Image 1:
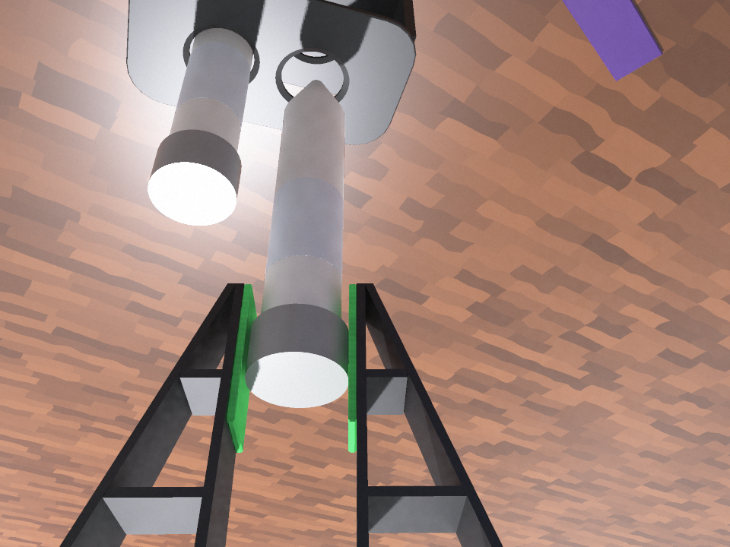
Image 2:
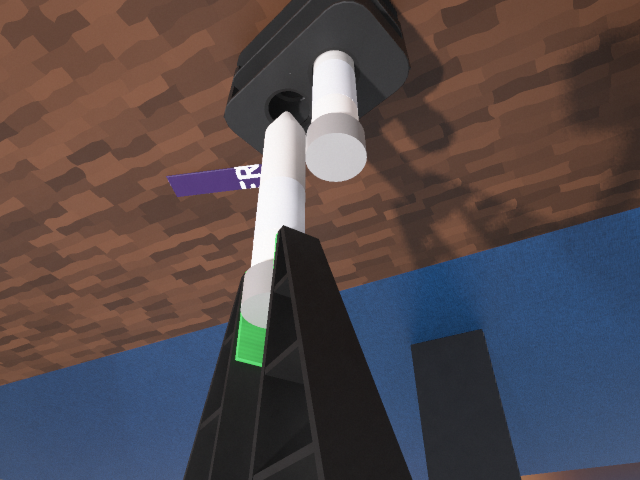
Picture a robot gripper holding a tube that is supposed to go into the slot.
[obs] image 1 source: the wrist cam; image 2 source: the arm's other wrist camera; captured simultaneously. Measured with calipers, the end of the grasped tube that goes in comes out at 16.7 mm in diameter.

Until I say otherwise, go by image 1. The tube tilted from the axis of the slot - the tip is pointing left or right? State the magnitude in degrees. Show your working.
Tip at (316,86)
50 mm back along its center line: (308,206)
If it were straight, that would be at (309,210)
The difference has a component of 1.0 px left
At about 4.19 px/mm, that's 1.0 / 4.19 = 0.2 mm
Its tail end leans asin(0.2 / 50) = 0° that way
Answer: 0°
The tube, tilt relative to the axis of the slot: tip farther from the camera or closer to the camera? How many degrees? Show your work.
Tip at (316,86)
50 mm back along its center line: (308,206)
If it were straight, that would be at (309,210)
The difference has a component of 3.2 px closer to the camera
At about 2.96 px/mm, that's 3.2 / 2.96 = 1.1 mm
Its tail end leans asin(1.1 / 50) = 1° that way, so its tip points farther from the camera
Answer: farther, 1°
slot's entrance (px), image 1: (312,80)
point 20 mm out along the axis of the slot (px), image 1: (309,124)
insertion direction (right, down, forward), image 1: [-0.01, -0.77, 0.64]
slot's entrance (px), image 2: (289,110)
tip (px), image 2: (286,115)
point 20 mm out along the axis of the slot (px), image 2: (286,138)
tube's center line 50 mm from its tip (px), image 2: (282,195)
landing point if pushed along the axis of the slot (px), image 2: (287,112)
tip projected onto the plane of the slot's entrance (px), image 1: (316,81)
